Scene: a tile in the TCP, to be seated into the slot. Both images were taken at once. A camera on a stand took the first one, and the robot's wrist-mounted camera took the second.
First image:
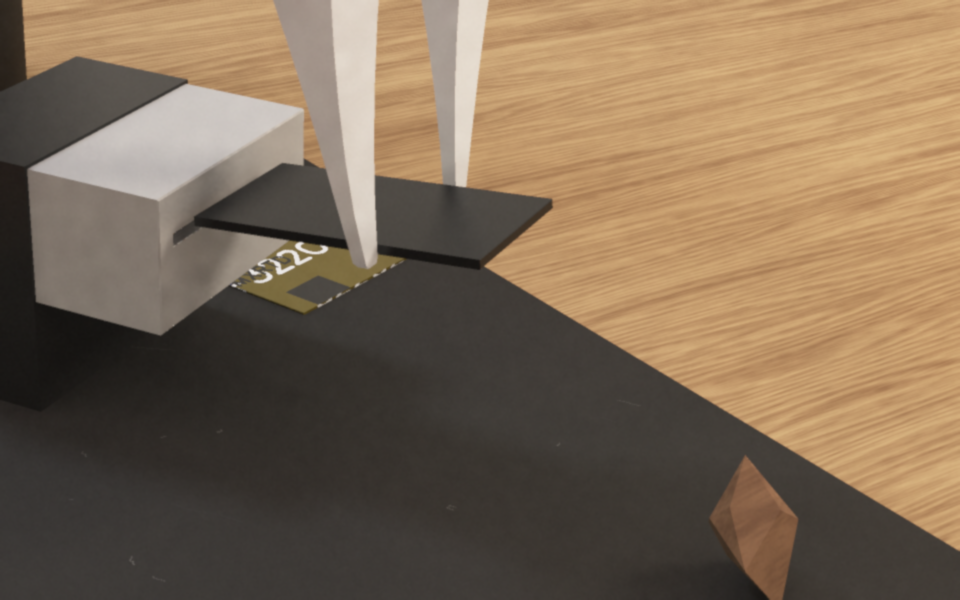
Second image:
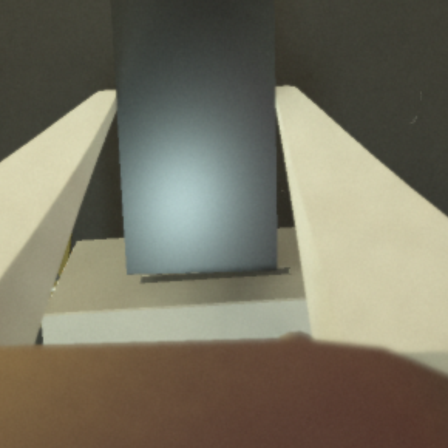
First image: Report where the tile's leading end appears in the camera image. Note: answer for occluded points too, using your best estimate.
(239, 193)

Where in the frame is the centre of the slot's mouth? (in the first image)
(218, 210)

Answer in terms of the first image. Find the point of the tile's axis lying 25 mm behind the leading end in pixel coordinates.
(313, 203)

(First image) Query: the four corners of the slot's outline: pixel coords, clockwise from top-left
(173, 234), (259, 177), (259, 188), (173, 246)

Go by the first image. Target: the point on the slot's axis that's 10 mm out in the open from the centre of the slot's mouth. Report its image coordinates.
(248, 217)

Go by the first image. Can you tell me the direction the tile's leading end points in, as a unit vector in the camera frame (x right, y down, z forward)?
[-0.90, -0.15, 0.41]

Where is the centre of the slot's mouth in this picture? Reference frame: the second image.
(215, 274)

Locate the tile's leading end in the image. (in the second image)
(202, 269)

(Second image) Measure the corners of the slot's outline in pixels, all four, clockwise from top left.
(142, 275), (288, 266), (290, 273), (140, 282)

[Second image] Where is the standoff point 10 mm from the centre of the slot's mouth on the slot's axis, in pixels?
(213, 244)

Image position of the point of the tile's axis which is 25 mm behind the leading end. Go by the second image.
(199, 196)

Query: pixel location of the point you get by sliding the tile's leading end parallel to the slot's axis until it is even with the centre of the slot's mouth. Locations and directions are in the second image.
(203, 285)

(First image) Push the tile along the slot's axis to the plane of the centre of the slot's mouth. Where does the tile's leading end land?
(224, 189)

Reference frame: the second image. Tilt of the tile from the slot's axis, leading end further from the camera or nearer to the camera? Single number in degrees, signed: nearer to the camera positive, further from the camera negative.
-6

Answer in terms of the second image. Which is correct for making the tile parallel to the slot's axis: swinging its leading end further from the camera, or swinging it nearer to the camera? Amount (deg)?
nearer, 6°

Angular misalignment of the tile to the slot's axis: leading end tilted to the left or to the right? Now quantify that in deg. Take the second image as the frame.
left, 2°

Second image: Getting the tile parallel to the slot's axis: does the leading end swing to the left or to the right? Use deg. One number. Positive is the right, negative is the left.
2

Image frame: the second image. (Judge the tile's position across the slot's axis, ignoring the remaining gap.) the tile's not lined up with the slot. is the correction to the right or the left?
to the right

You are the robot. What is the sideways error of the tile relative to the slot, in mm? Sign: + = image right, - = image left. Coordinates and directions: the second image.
-4.1 mm

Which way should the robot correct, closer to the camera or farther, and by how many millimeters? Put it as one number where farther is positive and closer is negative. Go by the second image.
+4.9 mm

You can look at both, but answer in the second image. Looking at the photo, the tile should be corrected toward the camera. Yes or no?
No

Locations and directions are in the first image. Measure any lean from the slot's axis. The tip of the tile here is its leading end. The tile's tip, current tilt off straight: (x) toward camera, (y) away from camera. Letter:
y

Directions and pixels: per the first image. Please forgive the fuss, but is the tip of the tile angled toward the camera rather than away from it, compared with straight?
No
